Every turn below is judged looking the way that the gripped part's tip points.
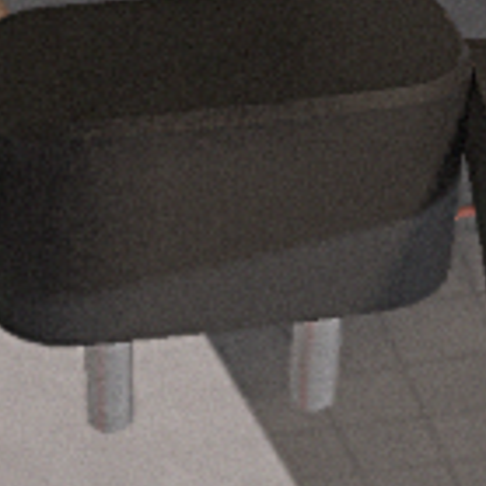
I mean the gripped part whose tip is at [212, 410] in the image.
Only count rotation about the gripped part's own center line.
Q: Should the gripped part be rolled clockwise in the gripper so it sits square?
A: Yes
